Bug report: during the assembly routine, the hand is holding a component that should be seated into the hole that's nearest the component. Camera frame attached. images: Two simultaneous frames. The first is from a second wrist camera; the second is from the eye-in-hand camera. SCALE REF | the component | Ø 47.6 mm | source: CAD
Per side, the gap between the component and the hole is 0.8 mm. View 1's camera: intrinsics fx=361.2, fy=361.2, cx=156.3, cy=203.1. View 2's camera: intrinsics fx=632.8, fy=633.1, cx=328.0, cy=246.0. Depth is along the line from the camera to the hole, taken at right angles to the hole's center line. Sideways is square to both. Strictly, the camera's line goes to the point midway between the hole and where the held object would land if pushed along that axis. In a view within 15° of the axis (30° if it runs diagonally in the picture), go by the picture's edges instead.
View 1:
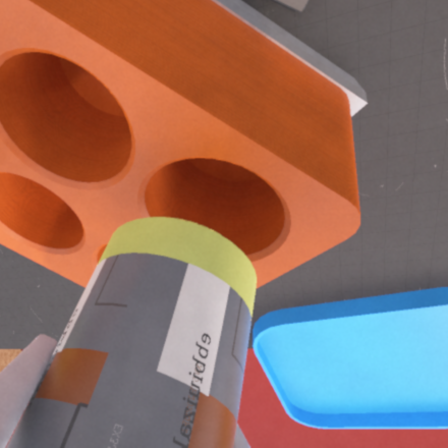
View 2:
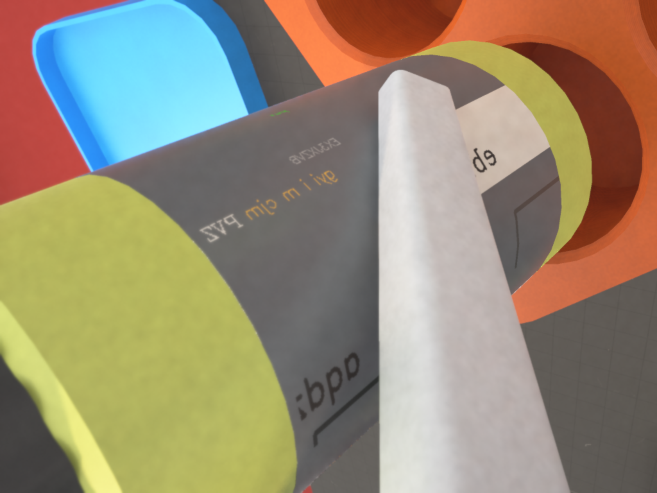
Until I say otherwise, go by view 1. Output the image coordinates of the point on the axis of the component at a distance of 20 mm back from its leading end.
x=163, y=320
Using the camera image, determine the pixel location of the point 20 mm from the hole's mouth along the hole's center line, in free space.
x=196, y=264
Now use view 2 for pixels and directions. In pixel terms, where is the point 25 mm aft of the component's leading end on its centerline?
x=404, y=205
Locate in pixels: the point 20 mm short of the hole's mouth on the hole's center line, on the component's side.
x=477, y=187
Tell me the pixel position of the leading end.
x=477, y=160
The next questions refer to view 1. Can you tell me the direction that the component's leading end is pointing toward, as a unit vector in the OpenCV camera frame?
[0.30, -0.70, 0.65]
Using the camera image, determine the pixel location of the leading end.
x=180, y=263
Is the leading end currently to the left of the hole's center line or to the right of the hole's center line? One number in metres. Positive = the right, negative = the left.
-0.0048
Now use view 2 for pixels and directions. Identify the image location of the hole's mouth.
x=523, y=156
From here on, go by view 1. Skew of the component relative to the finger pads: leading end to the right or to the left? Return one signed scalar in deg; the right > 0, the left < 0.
0
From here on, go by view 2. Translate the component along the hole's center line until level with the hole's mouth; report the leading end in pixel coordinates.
x=522, y=132
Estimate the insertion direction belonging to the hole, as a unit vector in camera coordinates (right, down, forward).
[0.66, -0.40, 0.63]
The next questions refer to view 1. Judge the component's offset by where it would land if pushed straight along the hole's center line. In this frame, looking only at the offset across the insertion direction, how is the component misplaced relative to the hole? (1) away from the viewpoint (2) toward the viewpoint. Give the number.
1
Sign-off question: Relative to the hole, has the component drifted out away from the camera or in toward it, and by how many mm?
Out away from the camera, 3.0 mm
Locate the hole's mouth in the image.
x=209, y=217
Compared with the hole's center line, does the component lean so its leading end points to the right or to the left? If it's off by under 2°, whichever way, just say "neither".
neither
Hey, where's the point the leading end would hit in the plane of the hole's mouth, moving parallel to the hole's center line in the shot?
x=194, y=219
